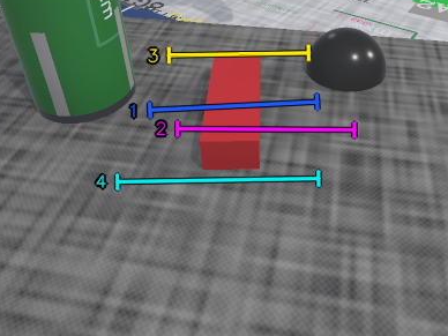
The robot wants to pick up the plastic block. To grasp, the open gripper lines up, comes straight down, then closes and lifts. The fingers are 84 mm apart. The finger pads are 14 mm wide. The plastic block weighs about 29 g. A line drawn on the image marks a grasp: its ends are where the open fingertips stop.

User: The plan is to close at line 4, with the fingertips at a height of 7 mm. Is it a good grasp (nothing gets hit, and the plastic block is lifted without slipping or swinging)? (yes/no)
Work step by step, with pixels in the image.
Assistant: Open fingertips: [117, 181] and [318, 178]
Way in: clear.
Between the pads: nothing. They close 5 mm to the side of it.
Answer: no
